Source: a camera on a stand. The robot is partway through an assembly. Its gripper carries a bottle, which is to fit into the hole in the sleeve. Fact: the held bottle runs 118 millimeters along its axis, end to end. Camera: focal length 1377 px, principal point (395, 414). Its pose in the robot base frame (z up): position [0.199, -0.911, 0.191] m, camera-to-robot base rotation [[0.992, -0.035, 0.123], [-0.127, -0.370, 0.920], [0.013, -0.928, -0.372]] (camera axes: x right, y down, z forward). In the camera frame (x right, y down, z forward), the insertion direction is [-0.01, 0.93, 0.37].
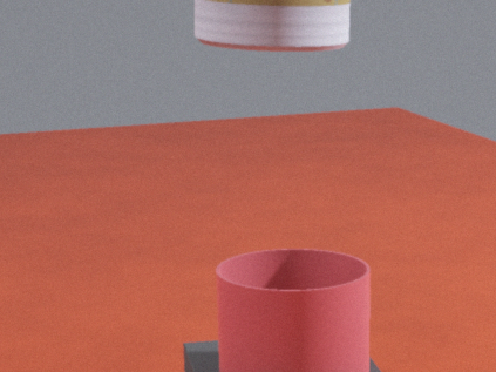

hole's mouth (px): (293, 268)
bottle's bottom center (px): (272, 43)
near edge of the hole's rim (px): (294, 289)
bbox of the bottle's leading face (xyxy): [200, 36, 342, 51]
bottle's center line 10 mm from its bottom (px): (272, 15)
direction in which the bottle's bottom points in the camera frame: [-0.04, 0.93, 0.35]
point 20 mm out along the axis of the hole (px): (292, 219)
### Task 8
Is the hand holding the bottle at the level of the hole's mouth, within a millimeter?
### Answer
no
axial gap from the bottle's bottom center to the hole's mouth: 86.2 mm
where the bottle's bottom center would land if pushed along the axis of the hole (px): (276, 265)
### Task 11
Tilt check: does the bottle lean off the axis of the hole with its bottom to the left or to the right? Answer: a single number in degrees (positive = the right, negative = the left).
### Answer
-2
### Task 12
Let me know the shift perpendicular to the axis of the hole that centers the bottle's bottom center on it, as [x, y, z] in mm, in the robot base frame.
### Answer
[6.4, -4.7, 0.0]
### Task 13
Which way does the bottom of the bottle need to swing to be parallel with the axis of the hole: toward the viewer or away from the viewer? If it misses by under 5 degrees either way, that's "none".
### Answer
none
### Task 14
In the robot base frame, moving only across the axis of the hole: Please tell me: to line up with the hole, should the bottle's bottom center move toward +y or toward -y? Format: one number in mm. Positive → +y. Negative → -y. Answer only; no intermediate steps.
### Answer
-4.7
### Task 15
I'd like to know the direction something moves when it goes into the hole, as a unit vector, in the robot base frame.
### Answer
[0.00, 0.00, -1.00]
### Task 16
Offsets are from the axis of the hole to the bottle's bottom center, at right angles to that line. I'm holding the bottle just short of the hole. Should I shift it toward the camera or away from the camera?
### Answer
I should shift it toward the camera.
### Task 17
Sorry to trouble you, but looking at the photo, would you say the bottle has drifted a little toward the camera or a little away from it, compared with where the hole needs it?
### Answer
away
